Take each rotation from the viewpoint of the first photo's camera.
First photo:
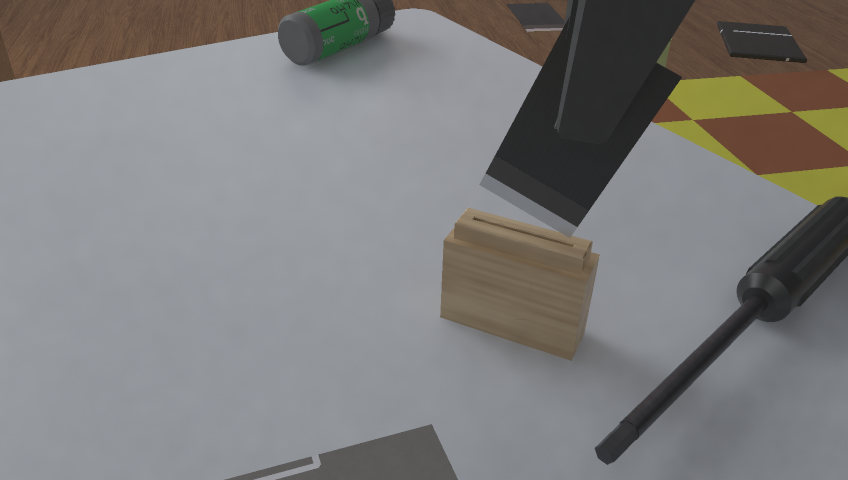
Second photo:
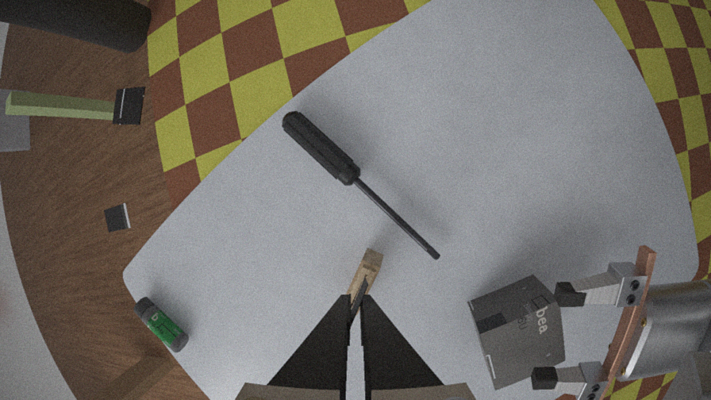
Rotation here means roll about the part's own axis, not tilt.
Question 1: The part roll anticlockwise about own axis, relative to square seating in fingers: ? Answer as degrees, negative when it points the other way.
-22
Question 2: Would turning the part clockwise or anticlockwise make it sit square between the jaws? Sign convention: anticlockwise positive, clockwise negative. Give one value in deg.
22
